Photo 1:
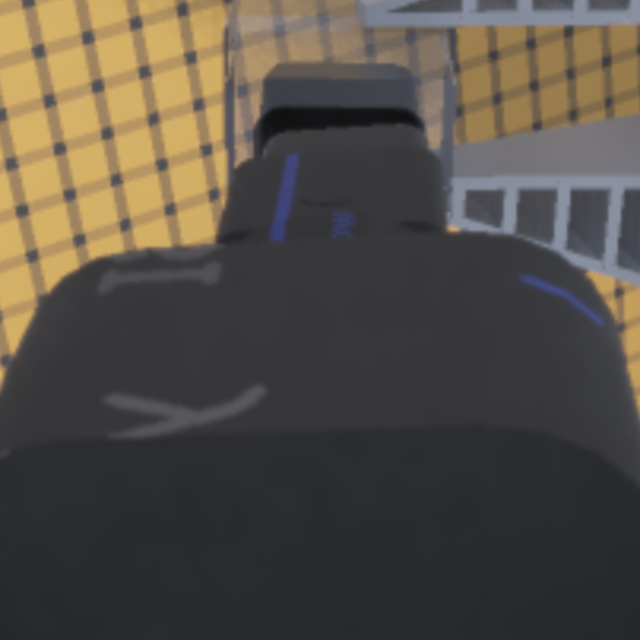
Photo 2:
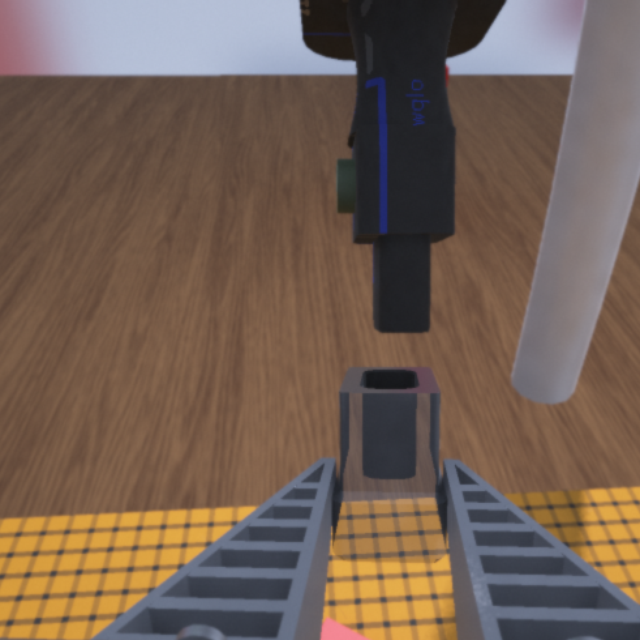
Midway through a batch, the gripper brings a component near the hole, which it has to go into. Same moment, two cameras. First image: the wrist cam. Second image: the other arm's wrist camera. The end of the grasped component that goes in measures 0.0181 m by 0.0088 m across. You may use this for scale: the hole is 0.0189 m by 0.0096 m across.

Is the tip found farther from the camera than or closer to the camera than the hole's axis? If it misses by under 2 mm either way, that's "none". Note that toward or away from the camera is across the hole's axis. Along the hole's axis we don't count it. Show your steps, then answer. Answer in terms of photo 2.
Photo 2: tip at (400, 330), hole at (389, 378)
Photo 1: tip at (347, 163), hole at (339, 147)
Let g be the gap along the axis, d the offset away from photo 2's camera, and s the offset to the right in photo 2
s ≈ 1.9 mm
In photo 2 it looks 8.8 mm out along the axis: 0.98 g + 0.18 d = 8.8
In photo 1 it looks 0.8 mm across the axis (right is positive): -1.0 d + 0.04 s = 0.8
Solving: g = 9.1 mm, d = -0.7 mm
Final answer: none
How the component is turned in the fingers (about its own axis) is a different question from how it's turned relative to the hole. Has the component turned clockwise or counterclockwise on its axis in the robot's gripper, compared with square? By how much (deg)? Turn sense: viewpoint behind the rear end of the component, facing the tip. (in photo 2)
6° counterclockwise
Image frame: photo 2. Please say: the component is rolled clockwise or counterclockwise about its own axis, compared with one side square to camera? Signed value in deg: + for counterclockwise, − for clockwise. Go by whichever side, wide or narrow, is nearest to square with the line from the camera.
7
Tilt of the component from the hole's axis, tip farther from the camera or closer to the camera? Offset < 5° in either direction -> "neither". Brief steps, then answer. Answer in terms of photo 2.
Tip at (400, 330)
50 mm back along its center line: (400, 37)
If it were straight, that would be at (401, 32)
The difference has a component of 5.2 px farther from the camera
At about 2.17 px/mm, that's 5.2 / 2.17 = 2.4 mm
Its rear end leans asin(2.4 / 50) = 3° that way, so its tip points closer to the camera
Final answer: neither
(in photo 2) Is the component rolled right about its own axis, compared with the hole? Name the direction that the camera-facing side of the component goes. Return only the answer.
yes
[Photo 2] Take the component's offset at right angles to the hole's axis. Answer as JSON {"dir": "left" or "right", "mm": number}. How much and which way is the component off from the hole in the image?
{"dir": "right", "mm": 1.9}
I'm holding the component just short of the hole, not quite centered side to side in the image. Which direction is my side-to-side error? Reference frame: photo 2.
Rightward.
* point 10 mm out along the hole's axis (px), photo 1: (339, 182)
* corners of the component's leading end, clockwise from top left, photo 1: (265, 133), (424, 122), (428, 193), (273, 202)
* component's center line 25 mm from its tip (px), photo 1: (337, 267)
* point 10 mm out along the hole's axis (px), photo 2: (389, 324)
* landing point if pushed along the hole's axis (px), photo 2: (399, 379)
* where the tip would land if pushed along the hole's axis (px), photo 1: (346, 132)
